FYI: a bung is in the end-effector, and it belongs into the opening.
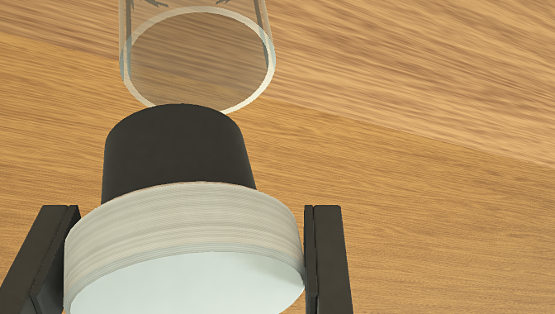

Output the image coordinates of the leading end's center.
(175, 148)
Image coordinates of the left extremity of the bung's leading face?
(105, 154)
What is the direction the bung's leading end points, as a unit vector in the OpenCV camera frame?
[-0.17, -0.85, 0.50]
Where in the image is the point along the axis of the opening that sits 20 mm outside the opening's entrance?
(207, 142)
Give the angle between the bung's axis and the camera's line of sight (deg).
54°
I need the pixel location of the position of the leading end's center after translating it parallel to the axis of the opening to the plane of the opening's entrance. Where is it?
(170, 77)
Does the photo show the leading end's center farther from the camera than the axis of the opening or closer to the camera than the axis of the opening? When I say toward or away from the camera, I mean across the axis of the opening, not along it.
farther
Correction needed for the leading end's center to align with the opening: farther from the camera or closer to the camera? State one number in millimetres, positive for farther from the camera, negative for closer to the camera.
-2
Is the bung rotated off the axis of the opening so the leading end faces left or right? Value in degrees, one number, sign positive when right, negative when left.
-1
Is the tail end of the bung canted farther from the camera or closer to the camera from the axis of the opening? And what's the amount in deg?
farther, 1°
